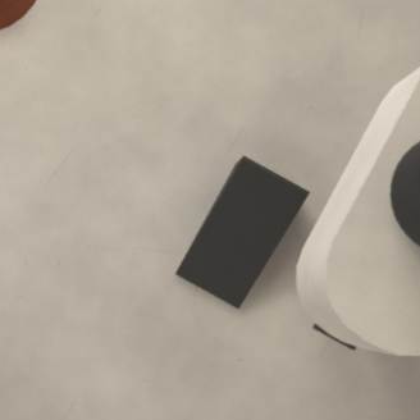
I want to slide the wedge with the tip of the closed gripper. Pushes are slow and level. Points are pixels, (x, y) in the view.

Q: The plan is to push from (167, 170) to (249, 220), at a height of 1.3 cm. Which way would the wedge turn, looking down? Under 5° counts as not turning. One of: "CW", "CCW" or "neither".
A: neither
